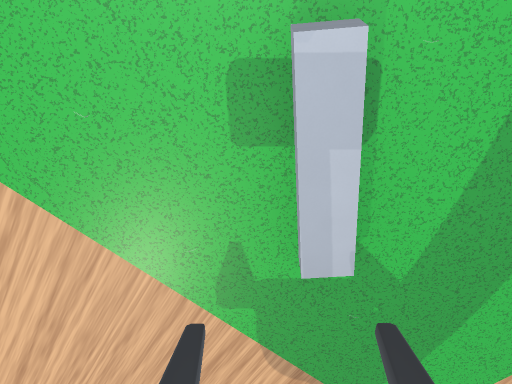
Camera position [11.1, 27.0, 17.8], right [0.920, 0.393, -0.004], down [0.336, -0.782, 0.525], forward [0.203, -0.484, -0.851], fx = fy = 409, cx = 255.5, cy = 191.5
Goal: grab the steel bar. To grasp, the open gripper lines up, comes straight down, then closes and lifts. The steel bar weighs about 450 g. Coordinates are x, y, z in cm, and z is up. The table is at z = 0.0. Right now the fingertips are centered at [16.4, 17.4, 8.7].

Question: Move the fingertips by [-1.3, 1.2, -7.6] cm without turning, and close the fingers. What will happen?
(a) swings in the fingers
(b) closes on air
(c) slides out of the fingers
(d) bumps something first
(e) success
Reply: d

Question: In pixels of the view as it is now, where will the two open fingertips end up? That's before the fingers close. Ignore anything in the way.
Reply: [205, 174] and [325, 173]

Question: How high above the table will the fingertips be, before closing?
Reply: 1.1 cm

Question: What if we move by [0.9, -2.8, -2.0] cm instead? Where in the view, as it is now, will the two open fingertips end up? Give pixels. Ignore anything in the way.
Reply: [208, 336] and [345, 335]

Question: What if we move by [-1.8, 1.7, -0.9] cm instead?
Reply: [172, 256] and [348, 255]

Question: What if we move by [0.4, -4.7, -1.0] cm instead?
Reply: [179, 382] and [316, 381]

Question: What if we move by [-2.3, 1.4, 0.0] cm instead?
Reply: [149, 280] and [335, 279]
